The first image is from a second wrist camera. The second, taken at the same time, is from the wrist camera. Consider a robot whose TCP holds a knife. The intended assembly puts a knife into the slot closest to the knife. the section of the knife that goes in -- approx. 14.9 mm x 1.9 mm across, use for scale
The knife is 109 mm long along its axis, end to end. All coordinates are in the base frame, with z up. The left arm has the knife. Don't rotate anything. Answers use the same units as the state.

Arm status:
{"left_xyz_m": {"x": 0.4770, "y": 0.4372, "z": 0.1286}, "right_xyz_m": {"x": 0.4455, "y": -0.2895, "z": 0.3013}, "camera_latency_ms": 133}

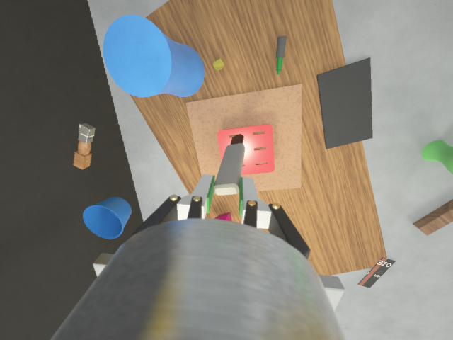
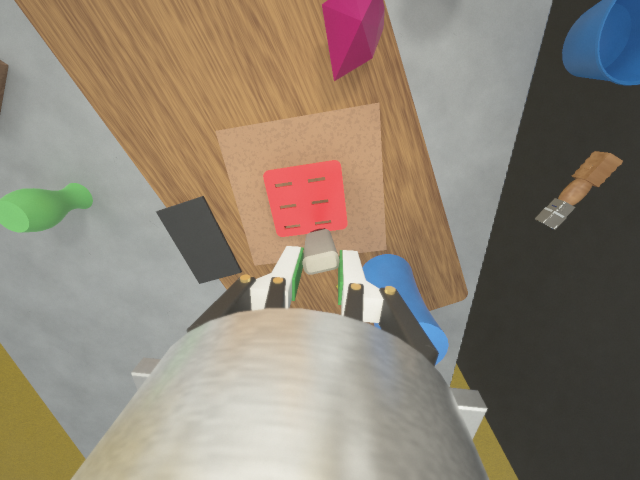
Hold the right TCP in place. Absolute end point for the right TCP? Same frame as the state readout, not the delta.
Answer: {"x": 0.4455, "y": -0.2895, "z": 0.3013}
